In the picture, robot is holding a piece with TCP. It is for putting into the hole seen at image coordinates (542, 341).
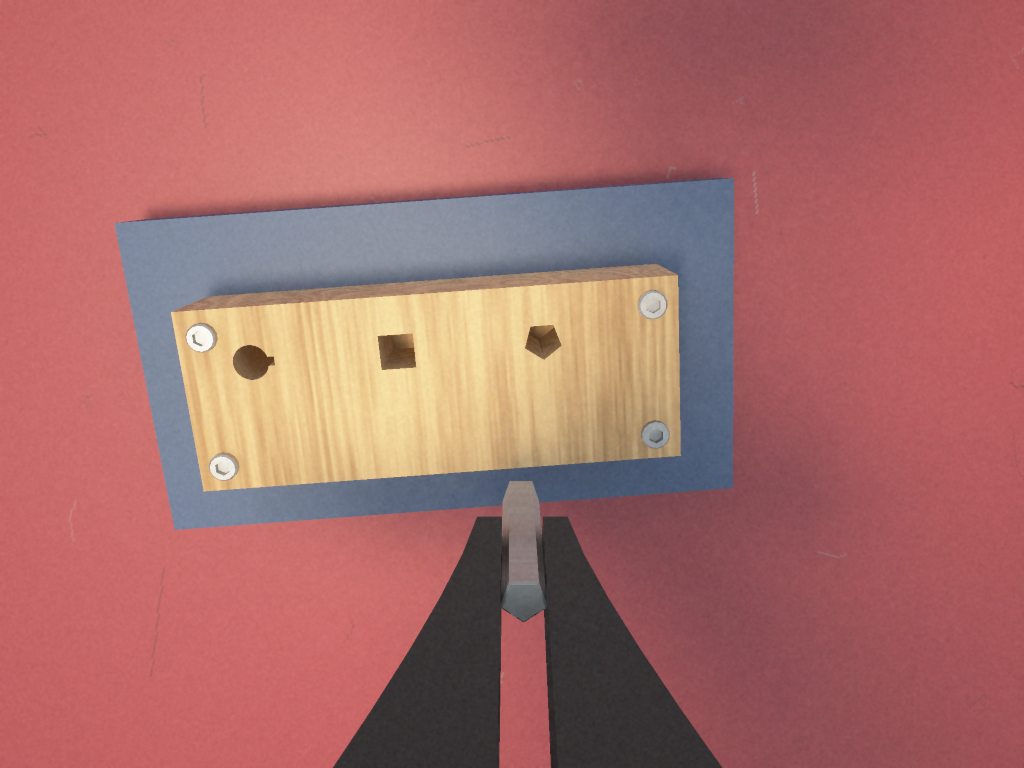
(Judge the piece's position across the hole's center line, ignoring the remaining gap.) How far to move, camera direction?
28.5 mm toward the camera.
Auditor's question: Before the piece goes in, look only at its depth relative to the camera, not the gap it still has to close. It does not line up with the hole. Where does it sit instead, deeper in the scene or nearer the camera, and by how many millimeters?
Deeper in the scene, 28.5 mm
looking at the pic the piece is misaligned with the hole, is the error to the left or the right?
to the left
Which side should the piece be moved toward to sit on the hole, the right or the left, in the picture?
right
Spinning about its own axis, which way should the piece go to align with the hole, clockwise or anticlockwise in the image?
It should go anticlockwise.
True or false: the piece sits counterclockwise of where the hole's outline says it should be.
False.
